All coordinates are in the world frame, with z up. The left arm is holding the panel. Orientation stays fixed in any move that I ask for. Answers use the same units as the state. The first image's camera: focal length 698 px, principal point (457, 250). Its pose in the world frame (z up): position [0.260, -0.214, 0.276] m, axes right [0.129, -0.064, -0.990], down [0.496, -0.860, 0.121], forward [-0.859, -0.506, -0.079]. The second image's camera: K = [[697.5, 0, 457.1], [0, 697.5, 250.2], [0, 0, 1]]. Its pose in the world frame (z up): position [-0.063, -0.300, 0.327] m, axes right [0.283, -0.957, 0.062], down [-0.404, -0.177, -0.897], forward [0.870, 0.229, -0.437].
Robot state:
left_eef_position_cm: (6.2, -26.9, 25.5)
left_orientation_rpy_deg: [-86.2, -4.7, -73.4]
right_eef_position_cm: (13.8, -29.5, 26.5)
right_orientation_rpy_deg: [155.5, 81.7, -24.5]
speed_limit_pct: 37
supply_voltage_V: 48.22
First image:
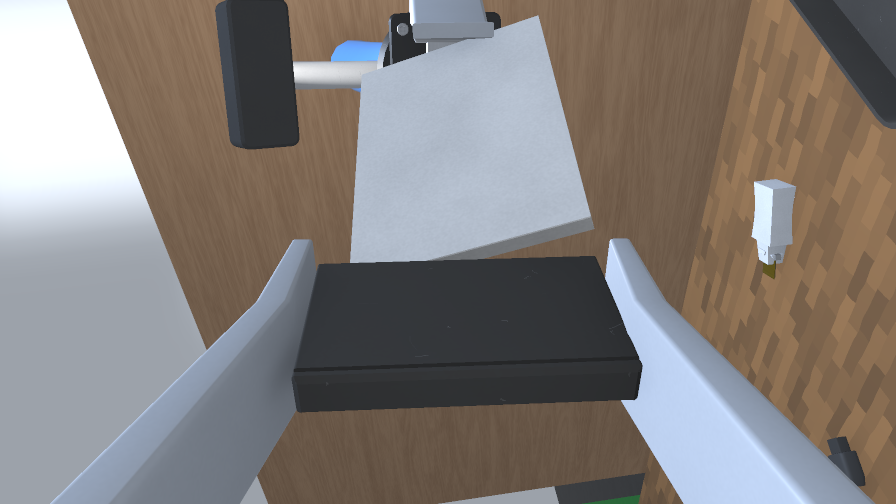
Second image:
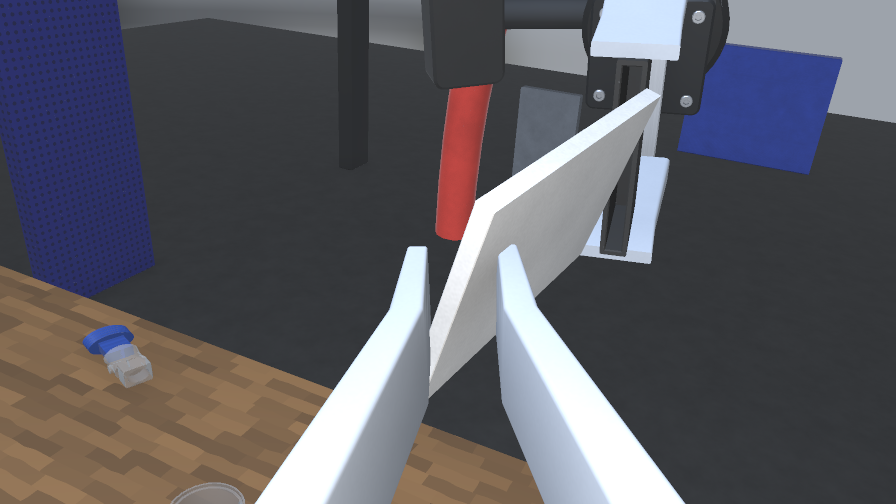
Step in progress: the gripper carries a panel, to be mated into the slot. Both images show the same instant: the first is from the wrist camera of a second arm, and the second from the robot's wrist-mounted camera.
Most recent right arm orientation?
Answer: [155.5, 81.7, -24.5]

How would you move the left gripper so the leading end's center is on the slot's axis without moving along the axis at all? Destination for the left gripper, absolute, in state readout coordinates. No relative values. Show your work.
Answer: Now at (6.2, -26.9, 25.5)
Move by (0.0, -0.2, 0.3)
x: 6.2 + 0.0 = 6.2
y: -26.9 - 0.2 = -27.1
z: 25.5 + 0.3 = 25.8
=> (6.2, -27.1, 25.8)

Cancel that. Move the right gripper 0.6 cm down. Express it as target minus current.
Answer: (0.0, 0.0, -0.6)
